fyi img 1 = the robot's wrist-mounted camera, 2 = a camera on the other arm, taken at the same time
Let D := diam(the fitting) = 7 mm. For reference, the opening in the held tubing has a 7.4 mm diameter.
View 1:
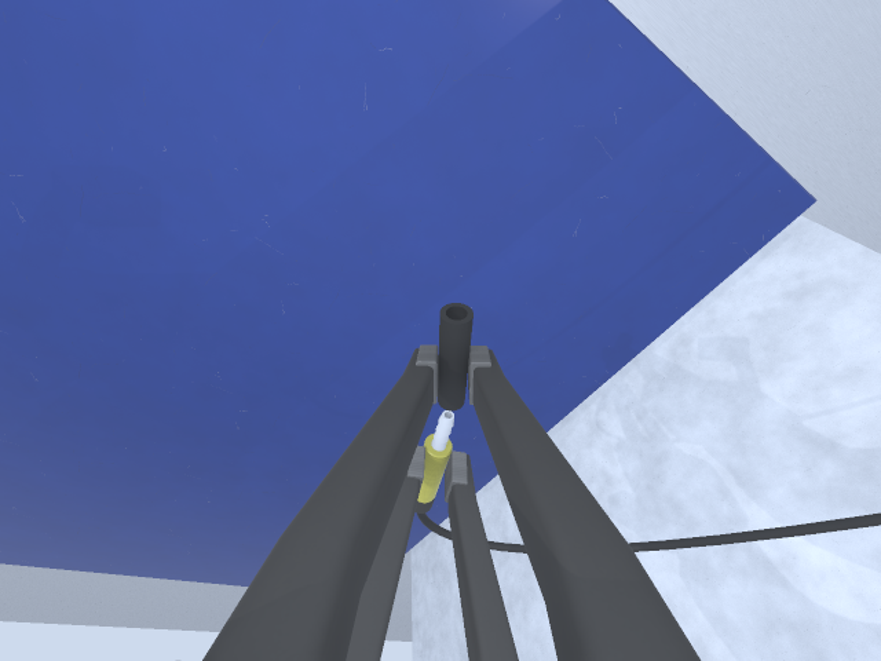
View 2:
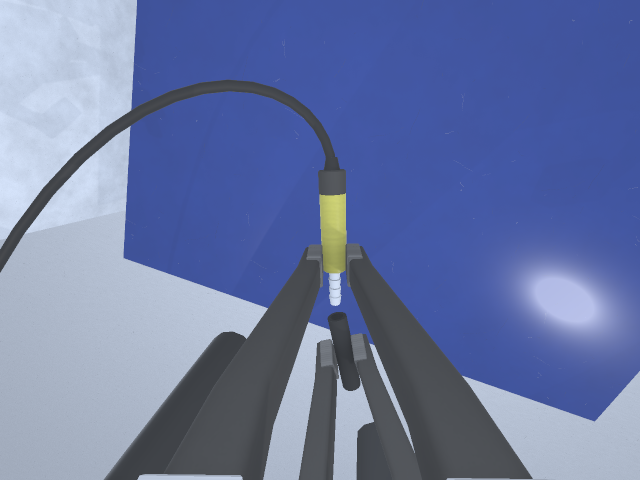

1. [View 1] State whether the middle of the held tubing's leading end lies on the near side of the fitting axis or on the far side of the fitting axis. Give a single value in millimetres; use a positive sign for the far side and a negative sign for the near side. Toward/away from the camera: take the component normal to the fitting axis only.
+0.3

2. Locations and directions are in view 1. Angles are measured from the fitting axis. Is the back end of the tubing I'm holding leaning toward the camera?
Yes.

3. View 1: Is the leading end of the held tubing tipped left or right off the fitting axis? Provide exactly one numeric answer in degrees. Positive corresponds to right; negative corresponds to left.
+9

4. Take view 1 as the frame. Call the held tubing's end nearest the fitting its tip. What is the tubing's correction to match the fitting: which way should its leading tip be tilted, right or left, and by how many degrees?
Left, 9 degrees

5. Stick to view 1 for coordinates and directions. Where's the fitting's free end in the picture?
(448, 415)

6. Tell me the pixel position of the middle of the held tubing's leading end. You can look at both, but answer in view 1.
(451, 400)

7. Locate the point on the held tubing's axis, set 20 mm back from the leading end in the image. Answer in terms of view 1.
(453, 367)

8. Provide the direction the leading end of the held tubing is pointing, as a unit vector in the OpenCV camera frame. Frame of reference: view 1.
[-0.02, 0.74, 0.67]

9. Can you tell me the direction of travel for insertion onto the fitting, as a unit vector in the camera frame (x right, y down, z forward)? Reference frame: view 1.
[-0.19, 0.78, 0.60]

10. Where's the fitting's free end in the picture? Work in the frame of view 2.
(335, 303)

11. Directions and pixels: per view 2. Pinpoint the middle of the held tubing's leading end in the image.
(336, 316)

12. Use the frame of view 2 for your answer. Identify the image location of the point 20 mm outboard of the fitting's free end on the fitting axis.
(336, 332)

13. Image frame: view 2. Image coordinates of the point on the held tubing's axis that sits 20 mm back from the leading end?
(343, 346)

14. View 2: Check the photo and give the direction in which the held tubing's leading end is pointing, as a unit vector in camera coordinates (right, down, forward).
[-0.21, -0.95, -0.21]

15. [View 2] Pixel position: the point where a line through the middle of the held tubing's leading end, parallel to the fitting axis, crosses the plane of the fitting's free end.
(336, 302)

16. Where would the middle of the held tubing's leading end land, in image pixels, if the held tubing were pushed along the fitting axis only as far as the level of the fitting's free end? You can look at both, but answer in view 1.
(446, 414)

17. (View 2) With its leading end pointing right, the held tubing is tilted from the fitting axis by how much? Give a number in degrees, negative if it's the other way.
-10

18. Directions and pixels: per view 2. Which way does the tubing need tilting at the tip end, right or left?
Right
